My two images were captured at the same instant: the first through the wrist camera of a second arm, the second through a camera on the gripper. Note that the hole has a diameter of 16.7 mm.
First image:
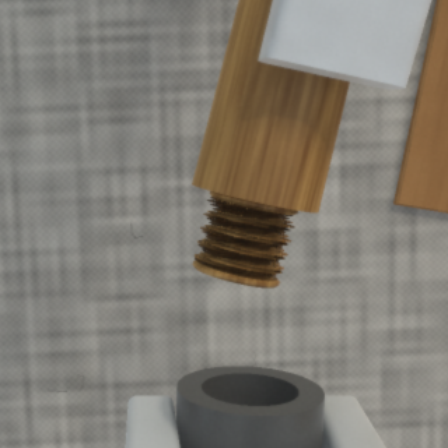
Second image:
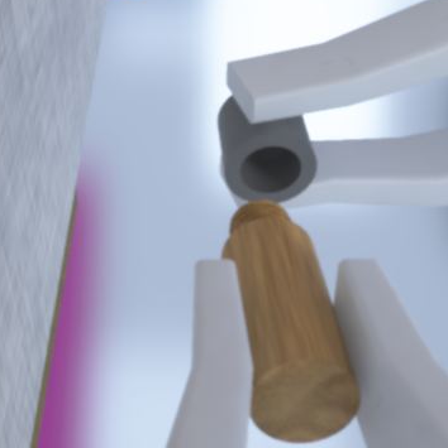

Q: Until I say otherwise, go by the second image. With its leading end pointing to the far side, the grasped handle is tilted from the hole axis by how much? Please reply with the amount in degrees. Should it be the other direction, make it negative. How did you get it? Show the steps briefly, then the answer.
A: Leading end at [259, 225]
50 mm back along its center line: [294, 365]
If it were straight, that would be at [292, 401]
The difference has a component of 30.7 px to the near side
At about 3.01 px/mm, that's 30.7 / 3.01 = 10.2 mm
Its back end leans asin(10.2 / 50) = 12° that way, so its leading end points to the far side
Final answer: 12

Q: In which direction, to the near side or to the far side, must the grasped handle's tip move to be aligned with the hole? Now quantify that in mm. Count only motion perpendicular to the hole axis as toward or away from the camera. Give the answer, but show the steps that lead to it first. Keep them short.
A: The second image: leading end at [259, 225], hole at [270, 170]
The first image: leading end at [234, 276], hole at [249, 388]
Let g be the gap along the axis, d the offset away from the second image's camera, and s the offset to the right in the second image
s ≈ -5.6 mm
In the second image it looks 13.0 mm out along the axis: 0.65 g + 0.76 d + 0.02 s = 13.0
In the first image it looks 19.4 mm out along the axis: 0.94 g - 0.14 d - 0.3 s = 19.4
Solving: g = 19.0 mm, d = 1.0 mm
Final answer: 1.0 mm to the near side

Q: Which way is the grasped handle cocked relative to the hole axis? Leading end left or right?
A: left
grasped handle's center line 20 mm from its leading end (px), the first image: [262, 164]
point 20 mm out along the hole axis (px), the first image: [253, 276]
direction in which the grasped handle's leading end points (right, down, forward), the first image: [-0.21, 0.96, 0.17]
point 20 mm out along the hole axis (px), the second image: [282, 221]
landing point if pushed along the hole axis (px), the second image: [250, 176]
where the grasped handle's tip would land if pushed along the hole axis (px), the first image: [231, 378]

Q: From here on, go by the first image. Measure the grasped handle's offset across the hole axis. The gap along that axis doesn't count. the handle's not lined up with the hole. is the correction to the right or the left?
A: to the right

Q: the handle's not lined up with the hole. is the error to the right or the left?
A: to the left
